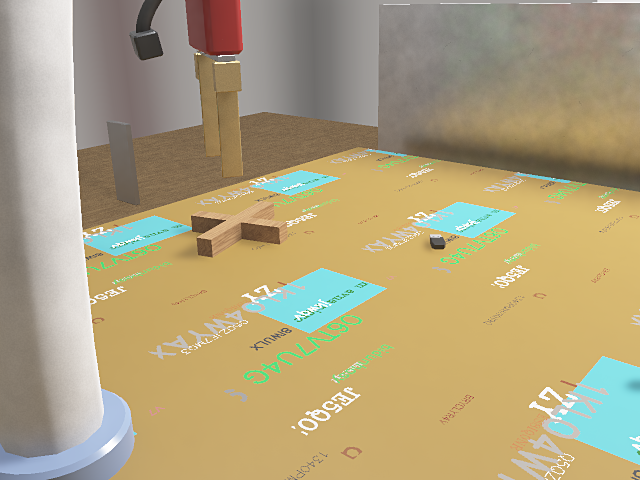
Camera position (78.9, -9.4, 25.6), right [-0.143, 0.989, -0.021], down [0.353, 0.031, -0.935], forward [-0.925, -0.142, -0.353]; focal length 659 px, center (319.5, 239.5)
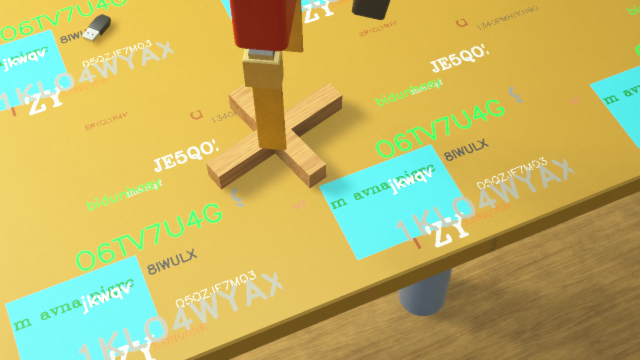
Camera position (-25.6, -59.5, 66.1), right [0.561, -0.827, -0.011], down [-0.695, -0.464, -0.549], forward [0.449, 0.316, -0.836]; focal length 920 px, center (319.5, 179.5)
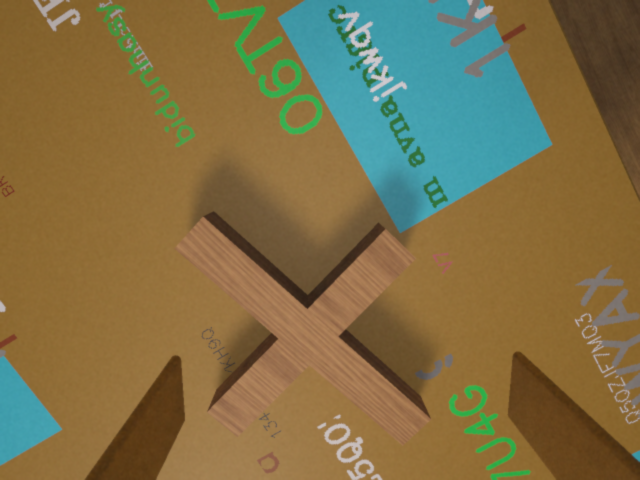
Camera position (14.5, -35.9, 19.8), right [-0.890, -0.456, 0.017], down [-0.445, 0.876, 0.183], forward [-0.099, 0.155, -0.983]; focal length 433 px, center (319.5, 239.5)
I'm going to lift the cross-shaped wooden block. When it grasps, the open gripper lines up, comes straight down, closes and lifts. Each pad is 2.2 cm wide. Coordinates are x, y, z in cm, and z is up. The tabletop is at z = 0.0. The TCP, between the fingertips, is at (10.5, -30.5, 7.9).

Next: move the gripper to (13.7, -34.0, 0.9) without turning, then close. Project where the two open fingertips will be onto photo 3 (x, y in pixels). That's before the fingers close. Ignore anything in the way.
(196, 207) and (418, 206)

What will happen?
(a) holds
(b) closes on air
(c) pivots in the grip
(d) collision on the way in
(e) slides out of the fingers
d
